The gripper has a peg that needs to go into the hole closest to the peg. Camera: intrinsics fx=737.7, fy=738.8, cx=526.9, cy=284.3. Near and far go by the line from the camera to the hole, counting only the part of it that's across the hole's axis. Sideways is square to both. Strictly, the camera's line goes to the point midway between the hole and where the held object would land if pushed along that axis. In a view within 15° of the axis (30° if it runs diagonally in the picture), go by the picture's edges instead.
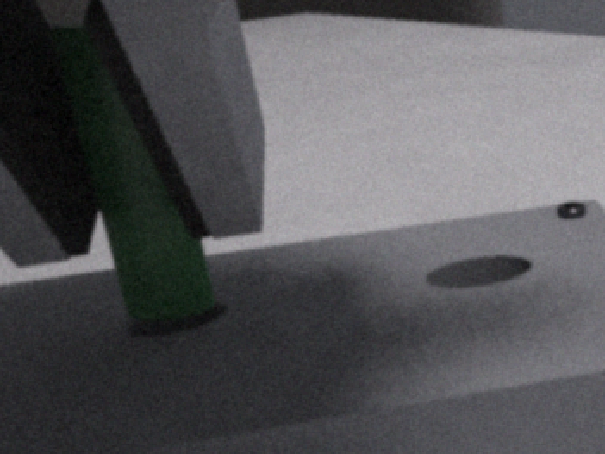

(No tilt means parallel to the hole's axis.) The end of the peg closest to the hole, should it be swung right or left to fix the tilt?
It should be swung right.
